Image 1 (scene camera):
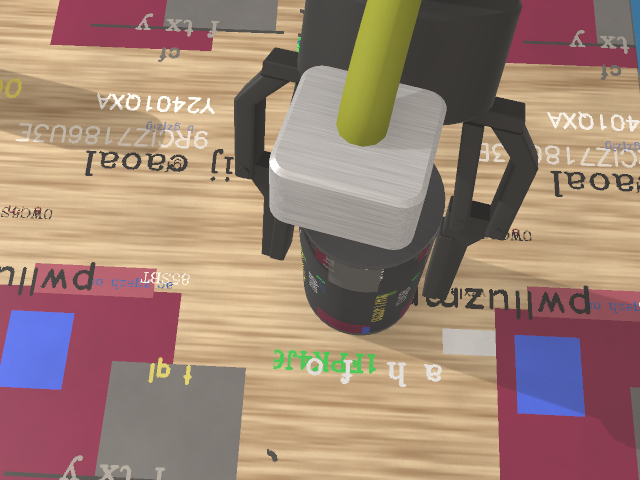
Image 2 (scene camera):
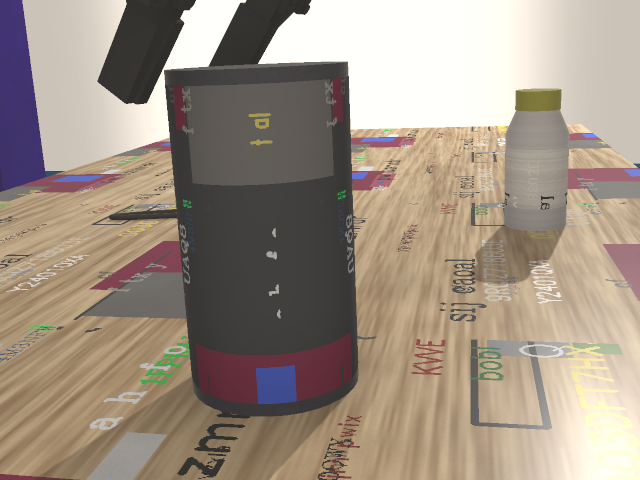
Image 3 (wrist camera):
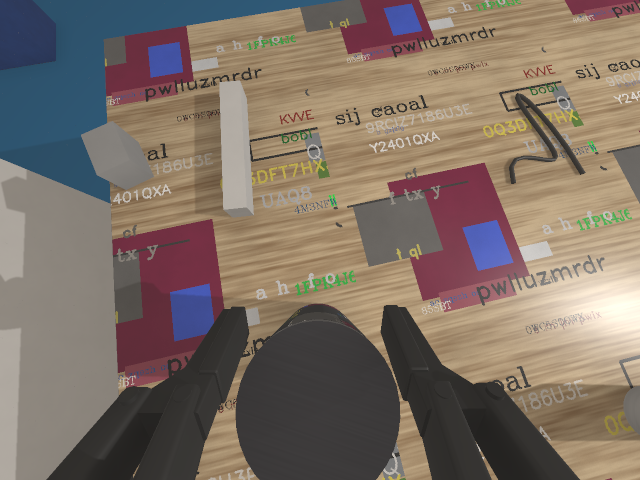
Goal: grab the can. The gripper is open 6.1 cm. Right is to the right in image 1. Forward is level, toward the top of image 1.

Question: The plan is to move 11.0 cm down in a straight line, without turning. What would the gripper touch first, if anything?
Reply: The can
